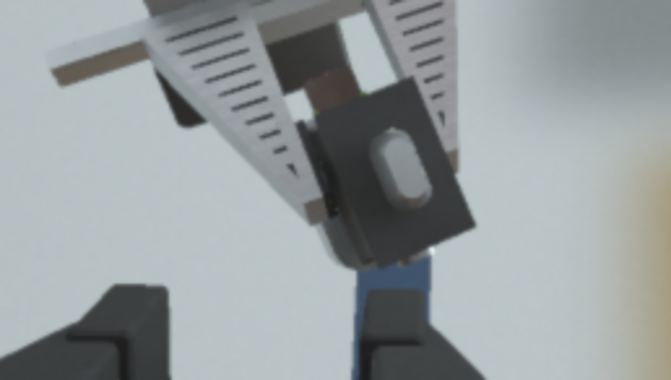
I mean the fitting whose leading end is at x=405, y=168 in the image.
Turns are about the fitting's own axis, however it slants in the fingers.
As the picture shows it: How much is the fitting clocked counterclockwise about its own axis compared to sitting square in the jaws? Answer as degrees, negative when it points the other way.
3
